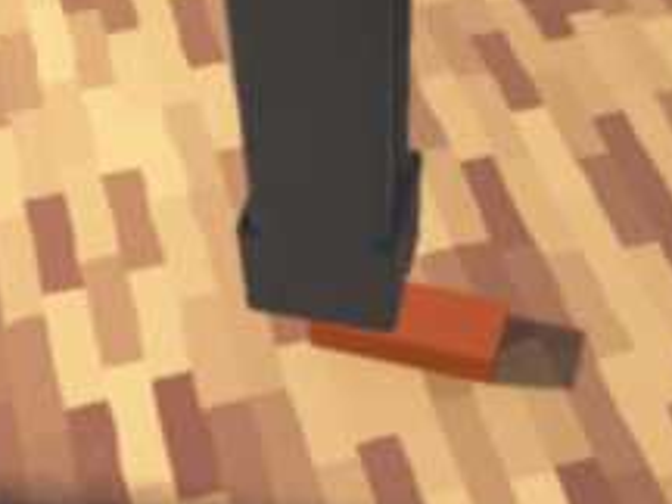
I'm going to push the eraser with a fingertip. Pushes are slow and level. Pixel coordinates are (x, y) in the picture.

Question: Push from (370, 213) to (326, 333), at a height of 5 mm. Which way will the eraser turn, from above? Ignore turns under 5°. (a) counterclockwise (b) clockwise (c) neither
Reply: a
